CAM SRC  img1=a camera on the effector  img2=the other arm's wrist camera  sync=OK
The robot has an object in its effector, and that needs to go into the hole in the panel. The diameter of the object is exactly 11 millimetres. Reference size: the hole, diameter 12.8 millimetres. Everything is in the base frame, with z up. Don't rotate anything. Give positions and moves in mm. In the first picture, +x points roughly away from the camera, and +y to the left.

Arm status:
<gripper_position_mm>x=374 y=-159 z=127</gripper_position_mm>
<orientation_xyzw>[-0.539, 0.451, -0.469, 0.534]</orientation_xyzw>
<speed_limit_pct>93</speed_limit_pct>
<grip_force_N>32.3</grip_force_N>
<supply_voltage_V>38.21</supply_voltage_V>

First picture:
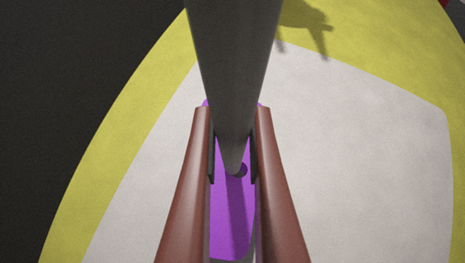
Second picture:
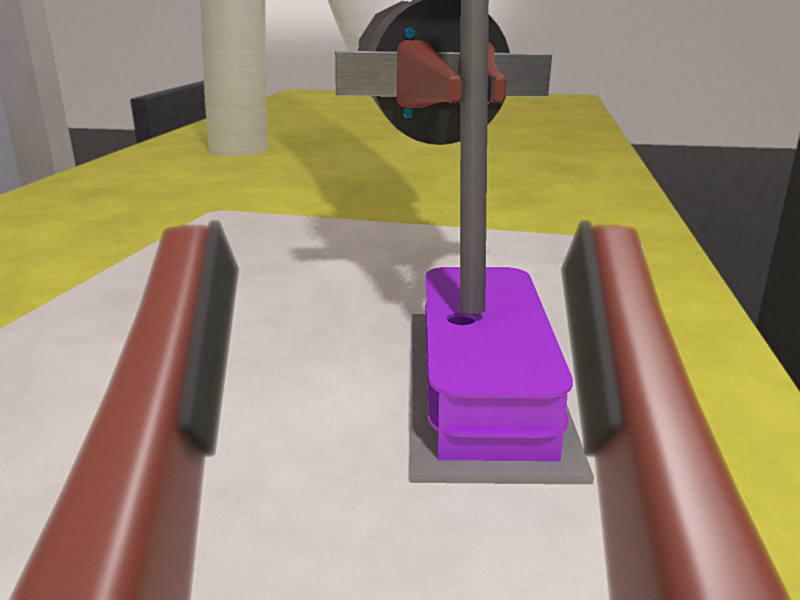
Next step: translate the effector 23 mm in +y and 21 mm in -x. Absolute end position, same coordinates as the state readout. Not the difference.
x=353 y=-136 z=127
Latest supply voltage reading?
38.21 V
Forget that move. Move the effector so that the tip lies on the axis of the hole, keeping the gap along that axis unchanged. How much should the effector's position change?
x=0 y=-5 z=0
